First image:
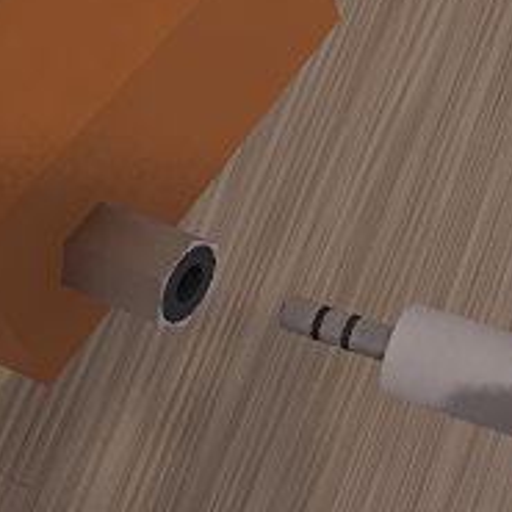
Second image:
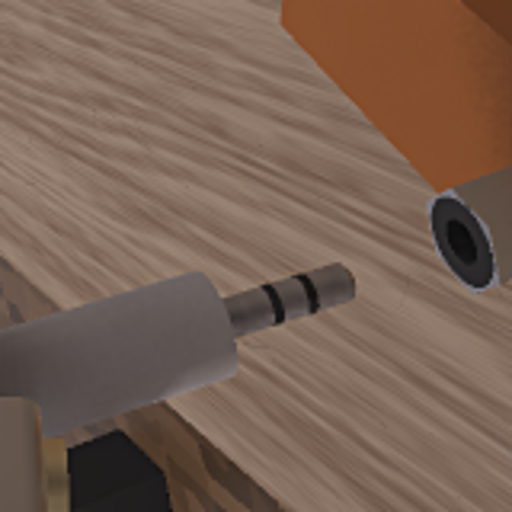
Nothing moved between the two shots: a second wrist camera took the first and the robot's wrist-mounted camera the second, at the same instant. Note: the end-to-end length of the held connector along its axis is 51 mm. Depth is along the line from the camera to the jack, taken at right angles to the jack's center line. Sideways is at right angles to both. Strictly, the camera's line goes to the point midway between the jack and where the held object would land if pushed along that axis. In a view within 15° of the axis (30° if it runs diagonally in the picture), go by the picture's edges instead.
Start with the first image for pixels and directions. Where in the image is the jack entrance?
[189, 283]
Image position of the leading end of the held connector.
[285, 311]
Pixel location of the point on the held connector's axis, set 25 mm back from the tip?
[500, 379]
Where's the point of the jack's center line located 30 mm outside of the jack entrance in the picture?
[429, 379]
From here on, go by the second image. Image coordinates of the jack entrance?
[461, 241]
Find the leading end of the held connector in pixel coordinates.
[348, 280]
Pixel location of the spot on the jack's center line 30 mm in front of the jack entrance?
[183, 348]
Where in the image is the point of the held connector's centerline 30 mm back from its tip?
[46, 376]
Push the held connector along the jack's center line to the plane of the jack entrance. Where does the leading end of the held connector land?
[455, 239]
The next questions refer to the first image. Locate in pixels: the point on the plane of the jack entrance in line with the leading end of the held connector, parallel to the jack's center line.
[192, 274]
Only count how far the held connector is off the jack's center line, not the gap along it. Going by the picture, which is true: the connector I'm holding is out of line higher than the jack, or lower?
higher
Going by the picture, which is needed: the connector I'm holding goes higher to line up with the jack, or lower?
lower
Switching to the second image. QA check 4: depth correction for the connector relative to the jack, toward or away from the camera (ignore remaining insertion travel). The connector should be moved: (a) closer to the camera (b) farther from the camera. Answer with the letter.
a
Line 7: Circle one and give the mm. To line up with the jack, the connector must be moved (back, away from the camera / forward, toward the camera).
Forward, toward the camera, 0.9 mm
